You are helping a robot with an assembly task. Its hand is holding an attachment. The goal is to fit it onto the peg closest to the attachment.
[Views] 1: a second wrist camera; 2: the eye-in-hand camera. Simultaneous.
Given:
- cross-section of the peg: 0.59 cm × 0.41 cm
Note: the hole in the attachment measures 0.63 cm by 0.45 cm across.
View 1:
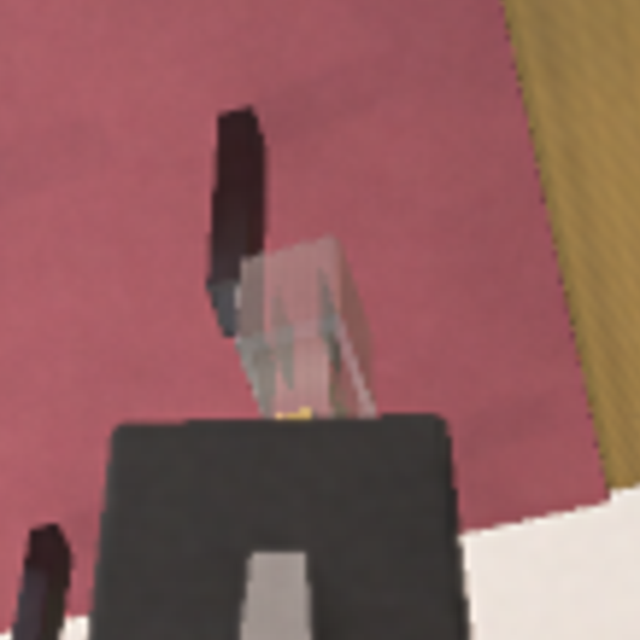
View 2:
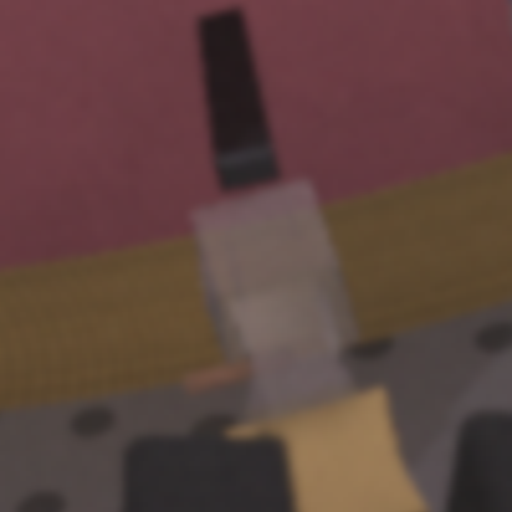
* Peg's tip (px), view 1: [234, 311]
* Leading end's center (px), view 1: [307, 298]
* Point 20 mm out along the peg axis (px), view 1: [229, 431]
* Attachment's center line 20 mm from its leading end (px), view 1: [306, 410]
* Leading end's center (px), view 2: [261, 233]
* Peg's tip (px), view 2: [247, 172]
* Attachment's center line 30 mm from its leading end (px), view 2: [312, 432]
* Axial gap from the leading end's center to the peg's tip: 0.4 mm
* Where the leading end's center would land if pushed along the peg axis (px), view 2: [261, 231]
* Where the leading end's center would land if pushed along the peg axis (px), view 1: [307, 296]

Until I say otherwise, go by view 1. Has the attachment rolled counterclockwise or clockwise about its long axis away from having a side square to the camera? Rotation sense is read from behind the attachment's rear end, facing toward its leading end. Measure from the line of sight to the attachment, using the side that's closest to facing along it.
Counterclockwise

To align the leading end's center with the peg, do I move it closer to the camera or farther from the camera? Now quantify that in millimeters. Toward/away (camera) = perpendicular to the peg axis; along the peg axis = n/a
Farther, 1.9 mm

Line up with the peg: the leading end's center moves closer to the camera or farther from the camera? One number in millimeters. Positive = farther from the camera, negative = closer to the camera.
1.9

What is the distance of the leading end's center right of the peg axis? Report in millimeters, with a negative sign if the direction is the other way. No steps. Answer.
6.7

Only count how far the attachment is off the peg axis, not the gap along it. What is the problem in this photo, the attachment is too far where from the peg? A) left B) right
B

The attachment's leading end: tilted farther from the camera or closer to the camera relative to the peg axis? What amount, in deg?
Farther, 2°

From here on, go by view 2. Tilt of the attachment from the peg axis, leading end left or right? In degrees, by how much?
Left, 2°
